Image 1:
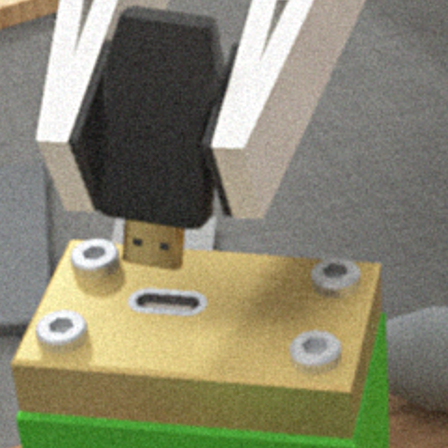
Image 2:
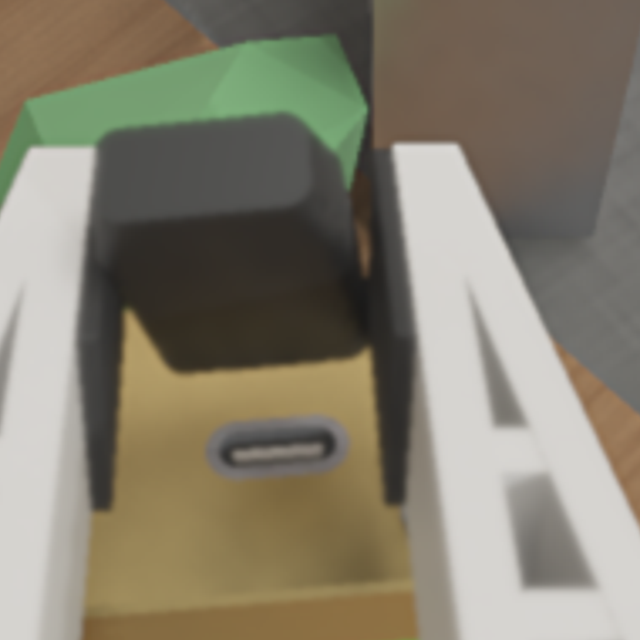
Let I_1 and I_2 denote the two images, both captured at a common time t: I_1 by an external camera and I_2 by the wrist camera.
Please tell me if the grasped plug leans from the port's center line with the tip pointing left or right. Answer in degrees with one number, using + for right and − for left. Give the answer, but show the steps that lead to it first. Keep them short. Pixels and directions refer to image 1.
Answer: Tip at (152, 264)
30 mm back along its center line: (166, 48)
If it were straight, that would be at (128, 73)
The difference has a component of 41.5 px right
At about 8.06 px/mm, that's 41.5 / 8.06 = 5.1 mm
Its rear end leans asin(5.1 / 30) = 10° that way, so its tip points left
Final answer: -10

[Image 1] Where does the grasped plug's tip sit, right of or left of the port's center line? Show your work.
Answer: Tip at (152, 264), port at (167, 302)
Gap along the axis ≈ 8.7 mm
Pushed straight in, it lands at (158, 314)
Its miss has a component of 10.7 px left
Scale that way ≈ 7.41 px/mm
Offset = 10.7 / 7.41 = 1.4 mm
Final answer: Left

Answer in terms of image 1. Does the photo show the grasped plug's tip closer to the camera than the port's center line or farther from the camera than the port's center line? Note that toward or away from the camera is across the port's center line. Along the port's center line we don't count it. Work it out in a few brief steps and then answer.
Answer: Image 1: tip at (152, 264), port at (167, 302)
Image 2: tip at (277, 352), port at (277, 447)
Let g be the gap along the axis, d the offset away from image 1's camera, and s the offset to the right in image 1
s ≈ -1.4 mm
In image 1 it looks 5.3 mm out along the axis: 0.78 g + 0.63 d = 5.3
In image 2 it looks 6.8 mm out along the axis: 0.52 g - 0.82 d - 0.24 s = 6.8
Solving: g = 8.7 mm, d = -2.4 mm
Final answer: Closer

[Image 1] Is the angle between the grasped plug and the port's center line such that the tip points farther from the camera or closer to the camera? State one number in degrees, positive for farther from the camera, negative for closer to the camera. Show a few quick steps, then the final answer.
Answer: If it were straight, the grasped plug would be seen about 52° from end-on
It's seen about 67° from end-on
Its rear end leans 67 - 52 = 15° farther from the camera, so its tip points closer to the camera
Final answer: -15
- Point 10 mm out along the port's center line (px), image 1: (160, 244)
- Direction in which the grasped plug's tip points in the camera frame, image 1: [-0.12, 0.94, 0.33]
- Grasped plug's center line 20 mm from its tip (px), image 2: (238, 257)
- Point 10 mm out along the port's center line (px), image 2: (269, 373)
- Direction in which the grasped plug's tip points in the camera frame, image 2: [0.10, 0.35, 0.93]
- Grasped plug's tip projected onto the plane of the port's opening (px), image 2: (283, 416)
